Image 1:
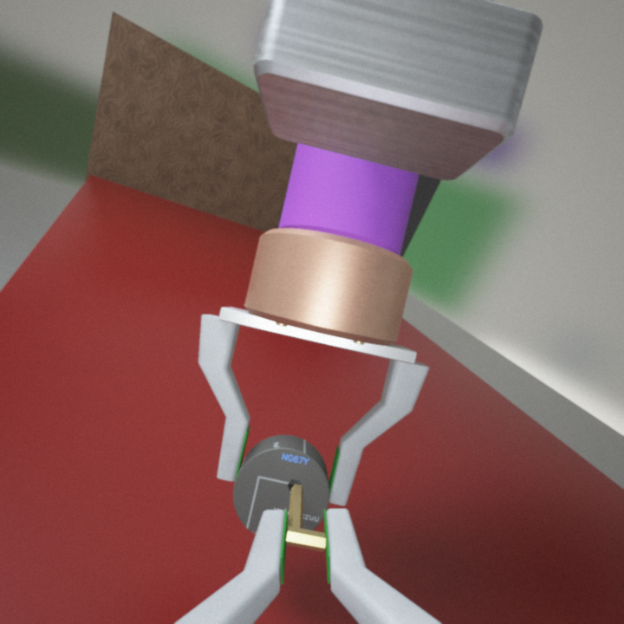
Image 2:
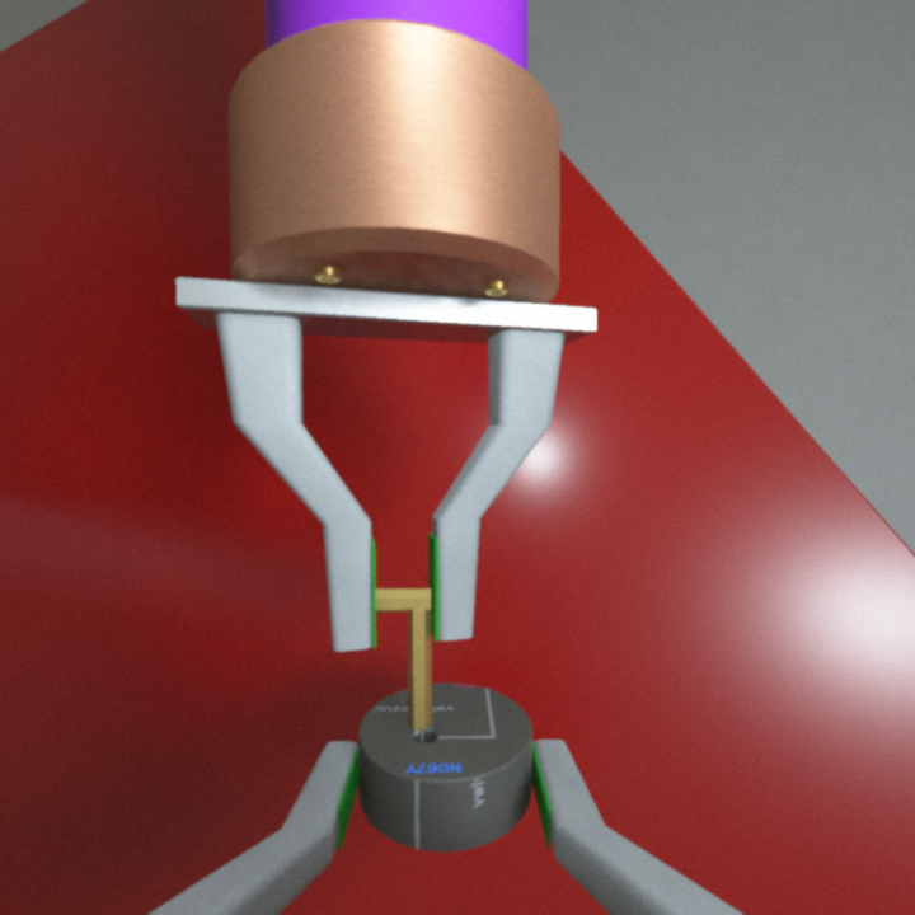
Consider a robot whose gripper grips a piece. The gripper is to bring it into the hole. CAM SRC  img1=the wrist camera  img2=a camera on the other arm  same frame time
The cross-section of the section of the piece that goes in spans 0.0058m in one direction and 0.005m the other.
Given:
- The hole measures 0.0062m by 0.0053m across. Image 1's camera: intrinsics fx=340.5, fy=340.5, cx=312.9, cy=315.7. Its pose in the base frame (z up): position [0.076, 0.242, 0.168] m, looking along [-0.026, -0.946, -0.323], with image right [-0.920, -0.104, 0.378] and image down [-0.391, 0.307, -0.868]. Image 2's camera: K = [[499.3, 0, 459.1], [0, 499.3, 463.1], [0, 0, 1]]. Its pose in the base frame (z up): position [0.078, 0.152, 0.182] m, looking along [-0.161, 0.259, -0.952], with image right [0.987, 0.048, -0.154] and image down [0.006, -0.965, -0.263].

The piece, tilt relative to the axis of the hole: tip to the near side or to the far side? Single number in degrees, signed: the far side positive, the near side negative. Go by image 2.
0.0

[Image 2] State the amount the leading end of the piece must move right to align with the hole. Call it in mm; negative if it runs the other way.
+1.4

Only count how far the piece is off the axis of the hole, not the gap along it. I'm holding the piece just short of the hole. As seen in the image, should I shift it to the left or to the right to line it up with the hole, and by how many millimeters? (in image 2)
To the right, 1.4 mm

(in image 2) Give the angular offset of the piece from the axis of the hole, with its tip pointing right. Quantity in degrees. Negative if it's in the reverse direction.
0.0

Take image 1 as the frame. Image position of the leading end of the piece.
(297, 489)

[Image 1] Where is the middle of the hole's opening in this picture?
(294, 486)

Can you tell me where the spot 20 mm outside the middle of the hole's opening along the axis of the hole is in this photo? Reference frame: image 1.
(292, 513)

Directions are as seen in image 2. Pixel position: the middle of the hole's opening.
(425, 735)

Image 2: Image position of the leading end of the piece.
(419, 725)

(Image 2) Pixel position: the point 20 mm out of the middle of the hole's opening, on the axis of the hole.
(425, 657)

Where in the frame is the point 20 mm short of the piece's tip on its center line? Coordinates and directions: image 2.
(419, 647)

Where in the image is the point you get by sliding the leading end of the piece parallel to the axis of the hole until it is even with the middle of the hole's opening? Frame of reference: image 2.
(419, 736)

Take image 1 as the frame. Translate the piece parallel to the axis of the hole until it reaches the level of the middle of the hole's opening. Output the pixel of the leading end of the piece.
(297, 486)

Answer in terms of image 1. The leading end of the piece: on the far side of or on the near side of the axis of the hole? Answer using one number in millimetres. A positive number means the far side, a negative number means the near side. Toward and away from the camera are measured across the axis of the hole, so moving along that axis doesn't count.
-0.4

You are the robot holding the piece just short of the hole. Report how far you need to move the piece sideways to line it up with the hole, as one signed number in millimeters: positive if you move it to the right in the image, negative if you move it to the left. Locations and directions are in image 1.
-1.4 mm
